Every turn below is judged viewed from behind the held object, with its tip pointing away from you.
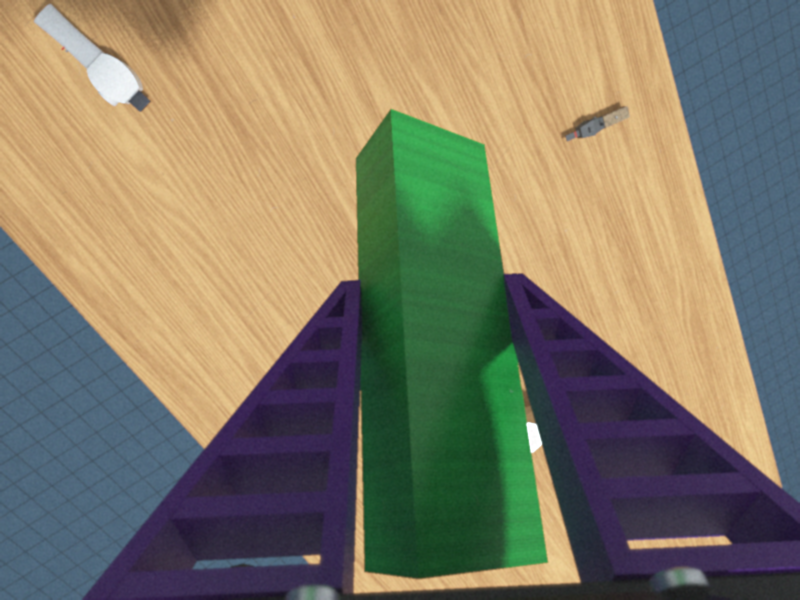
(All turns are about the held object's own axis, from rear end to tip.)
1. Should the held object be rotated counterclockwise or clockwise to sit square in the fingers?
counterclockwise

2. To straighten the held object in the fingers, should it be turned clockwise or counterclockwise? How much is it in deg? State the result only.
counterclockwise, 30°

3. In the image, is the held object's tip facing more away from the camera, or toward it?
away
